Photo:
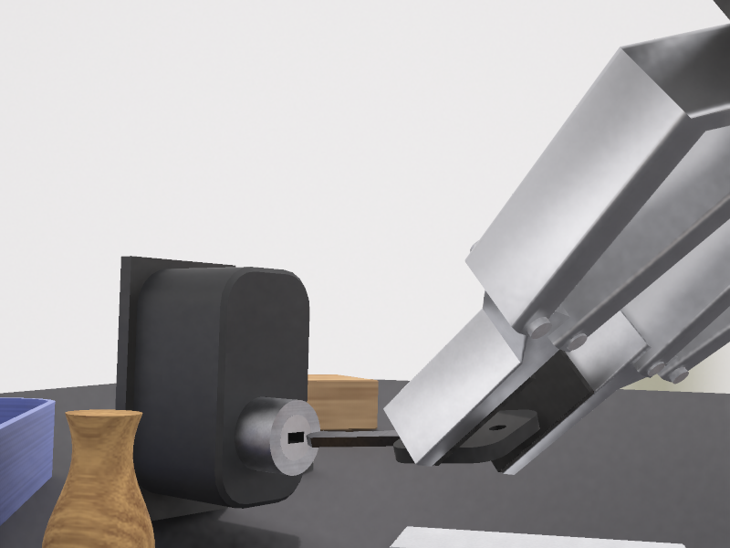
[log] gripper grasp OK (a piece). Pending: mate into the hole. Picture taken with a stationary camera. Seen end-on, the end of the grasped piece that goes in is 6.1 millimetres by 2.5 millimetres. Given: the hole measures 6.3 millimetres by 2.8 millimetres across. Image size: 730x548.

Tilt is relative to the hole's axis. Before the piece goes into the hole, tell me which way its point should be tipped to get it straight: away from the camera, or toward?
Away

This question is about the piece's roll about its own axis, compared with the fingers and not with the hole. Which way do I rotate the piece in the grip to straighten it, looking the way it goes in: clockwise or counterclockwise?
clockwise

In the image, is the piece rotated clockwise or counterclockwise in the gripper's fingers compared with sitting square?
counterclockwise

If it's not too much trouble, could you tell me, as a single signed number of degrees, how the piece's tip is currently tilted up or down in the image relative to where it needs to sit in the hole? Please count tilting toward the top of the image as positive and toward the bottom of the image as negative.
-6°

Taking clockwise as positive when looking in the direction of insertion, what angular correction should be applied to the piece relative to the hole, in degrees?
14°

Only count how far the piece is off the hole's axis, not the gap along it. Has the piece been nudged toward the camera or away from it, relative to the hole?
Toward it

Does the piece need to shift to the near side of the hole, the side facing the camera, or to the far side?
far
